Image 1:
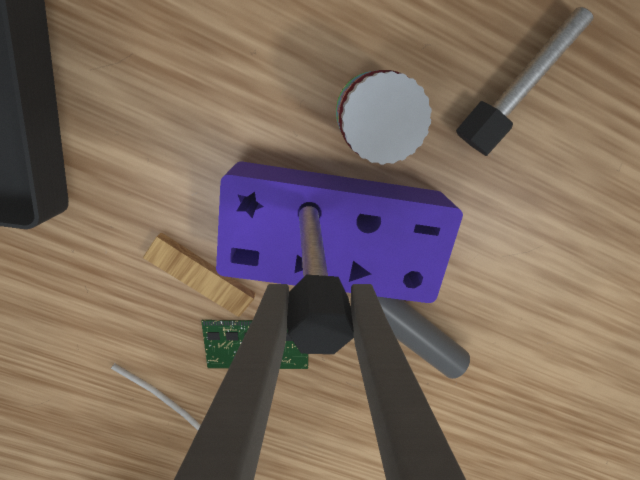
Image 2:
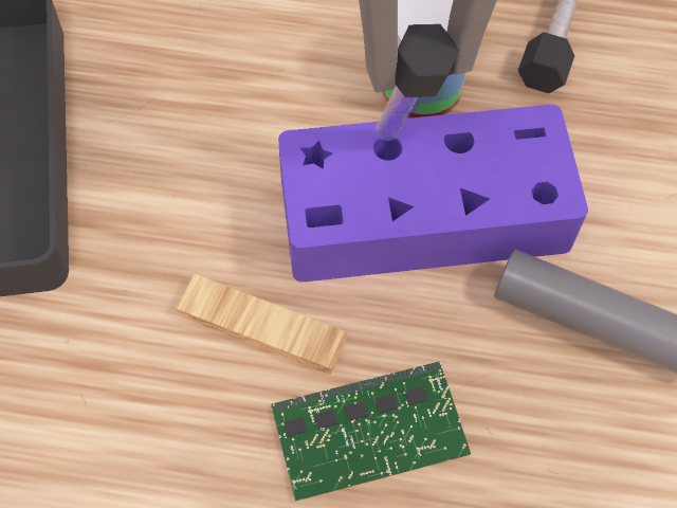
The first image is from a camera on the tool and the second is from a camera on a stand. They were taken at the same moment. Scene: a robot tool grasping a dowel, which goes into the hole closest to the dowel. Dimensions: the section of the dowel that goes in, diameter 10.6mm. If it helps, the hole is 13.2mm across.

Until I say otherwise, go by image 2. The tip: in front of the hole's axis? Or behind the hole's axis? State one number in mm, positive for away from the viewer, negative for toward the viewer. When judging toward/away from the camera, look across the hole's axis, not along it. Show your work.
Image 2: tip at (386, 130), hole at (387, 147)
Image 1: tip at (308, 214), hole at (309, 213)
Let g be the gap along the axis, d the offset away from image 2's camera, and s the offset to the right in image 2
s ≈ -1.2 mm
In image 2 it looks 7.8 mm out along the axis: 0.54 g + 0.84 d = 7.8
In image 1 it looks 0.6 mm out along the axis: 0.33 g - 0.9 d + 0.27 s = 0.6
Solving: g = 10.2 mm, d = 2.7 mm
Final answer: 2.7
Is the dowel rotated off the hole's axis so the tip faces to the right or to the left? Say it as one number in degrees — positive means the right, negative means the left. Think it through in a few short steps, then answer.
Tip at (386, 130)
50 mm back along its center line: (410, 84)
If it were straight, that would be at (393, 64)
The difference has a component of 19.2 px to the right
At about 2.4 px/mm, that's 19.2 / 2.4 = 8.0 mm
Its back end leans asin(8.0 / 50) = 9° that way, so its tip points to the left
Final answer: -9
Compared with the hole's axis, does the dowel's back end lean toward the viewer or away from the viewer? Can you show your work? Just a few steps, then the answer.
If it were straight, the dowel would be seen about 34° from end-on
It's seen about 25° from end-on
Its back end leans 34 - 25 = 9° toward the viewer, so its tip points away from the viewer
Final answer: toward
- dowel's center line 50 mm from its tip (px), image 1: (315, 276)
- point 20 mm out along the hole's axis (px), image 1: (308, 225)
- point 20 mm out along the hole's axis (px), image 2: (390, 123)
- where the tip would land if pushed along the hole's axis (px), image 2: (385, 142)
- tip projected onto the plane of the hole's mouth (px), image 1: (309, 208)
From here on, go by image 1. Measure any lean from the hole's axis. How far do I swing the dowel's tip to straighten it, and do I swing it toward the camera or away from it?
12°, away from the camera
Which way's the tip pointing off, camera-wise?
Toward the camera.
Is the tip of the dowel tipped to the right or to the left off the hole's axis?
left
